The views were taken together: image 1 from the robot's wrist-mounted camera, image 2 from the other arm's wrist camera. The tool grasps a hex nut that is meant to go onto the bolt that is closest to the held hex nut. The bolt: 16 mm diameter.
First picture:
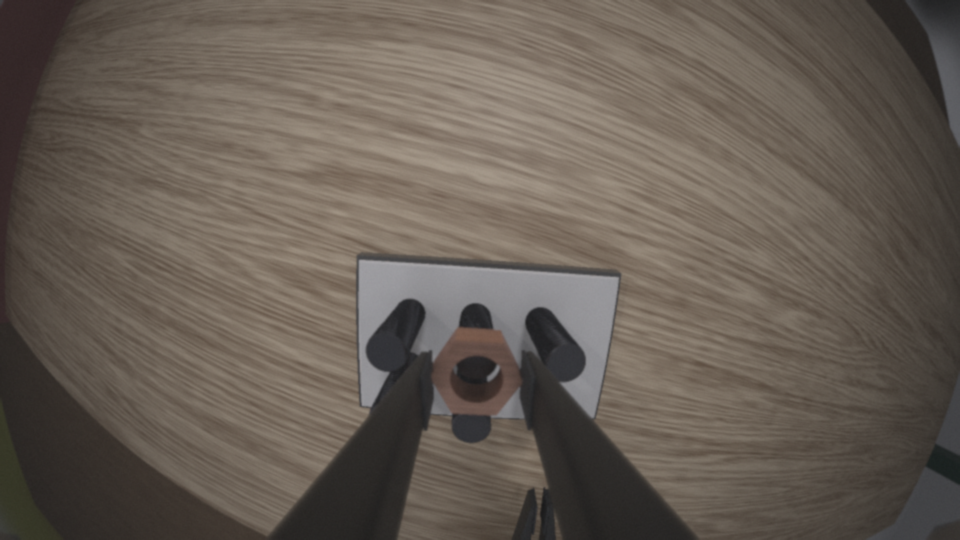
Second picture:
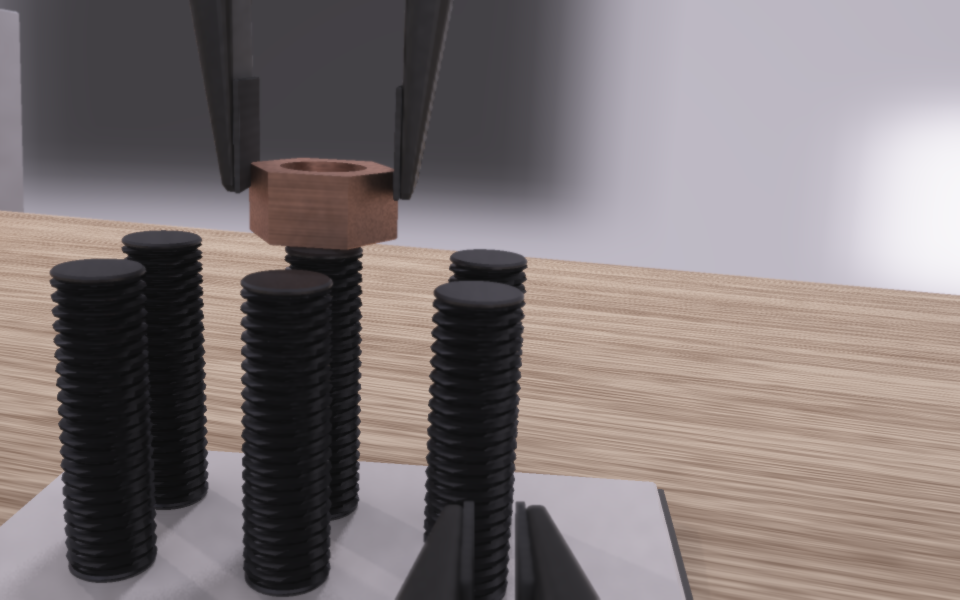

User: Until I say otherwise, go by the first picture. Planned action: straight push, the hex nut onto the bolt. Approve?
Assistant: Yes. It's lined up and straight, so guide it straight on.

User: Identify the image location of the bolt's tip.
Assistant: (476, 360)

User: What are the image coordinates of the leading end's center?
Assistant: (476, 363)

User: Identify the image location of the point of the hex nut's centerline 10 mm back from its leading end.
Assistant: (476, 375)

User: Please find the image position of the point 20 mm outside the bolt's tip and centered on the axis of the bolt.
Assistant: (477, 385)

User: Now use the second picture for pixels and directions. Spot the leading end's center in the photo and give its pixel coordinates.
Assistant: (323, 235)

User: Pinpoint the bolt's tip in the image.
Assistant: (324, 246)

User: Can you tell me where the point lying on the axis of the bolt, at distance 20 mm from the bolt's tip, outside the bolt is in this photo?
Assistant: (324, 145)

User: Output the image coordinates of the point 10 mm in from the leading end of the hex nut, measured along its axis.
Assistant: (323, 185)

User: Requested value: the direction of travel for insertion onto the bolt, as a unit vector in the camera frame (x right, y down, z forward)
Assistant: [-0.05, 0.97, 0.25]

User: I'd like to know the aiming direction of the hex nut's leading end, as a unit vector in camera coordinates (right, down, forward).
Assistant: [-0.05, 0.97, 0.25]

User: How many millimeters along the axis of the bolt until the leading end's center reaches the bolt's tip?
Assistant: 2.3 mm

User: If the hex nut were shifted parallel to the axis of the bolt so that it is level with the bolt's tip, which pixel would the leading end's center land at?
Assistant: (323, 246)

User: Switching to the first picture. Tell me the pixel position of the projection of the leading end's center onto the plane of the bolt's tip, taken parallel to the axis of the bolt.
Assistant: (476, 360)
